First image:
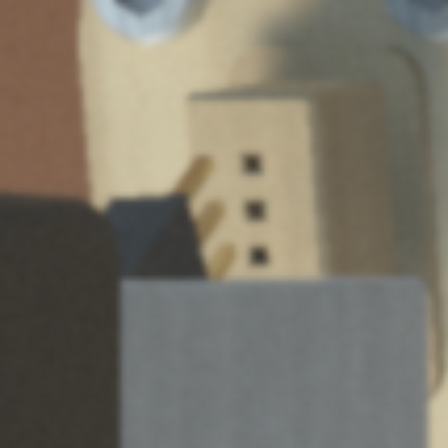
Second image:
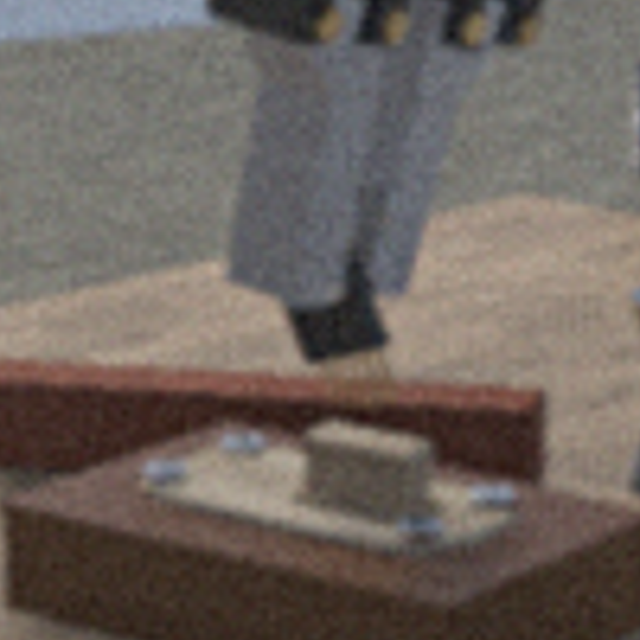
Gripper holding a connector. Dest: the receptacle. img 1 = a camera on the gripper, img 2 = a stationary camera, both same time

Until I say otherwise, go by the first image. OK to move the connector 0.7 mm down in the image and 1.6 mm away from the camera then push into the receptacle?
No. Swing the connector's rear end 20 deg up in the image and 6 deg away from the camera, pivoting on its leading end. Then make that move, and guide it straight in.
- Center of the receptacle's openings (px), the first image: (258, 255)
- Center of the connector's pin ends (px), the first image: (228, 250)
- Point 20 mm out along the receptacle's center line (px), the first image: (40, 325)
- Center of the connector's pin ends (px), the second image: (368, 404)
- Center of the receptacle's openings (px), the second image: (367, 438)
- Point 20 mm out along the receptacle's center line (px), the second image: (366, 301)
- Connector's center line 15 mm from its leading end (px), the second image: (330, 307)
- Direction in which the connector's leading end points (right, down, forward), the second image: [0.36, 0.91, 0.21]
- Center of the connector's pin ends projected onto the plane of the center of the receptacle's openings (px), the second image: (368, 441)
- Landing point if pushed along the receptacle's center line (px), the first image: (279, 234)
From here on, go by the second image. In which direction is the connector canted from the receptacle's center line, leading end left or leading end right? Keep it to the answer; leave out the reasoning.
Right
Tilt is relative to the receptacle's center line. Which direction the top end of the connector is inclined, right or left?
It is inclined to the left.
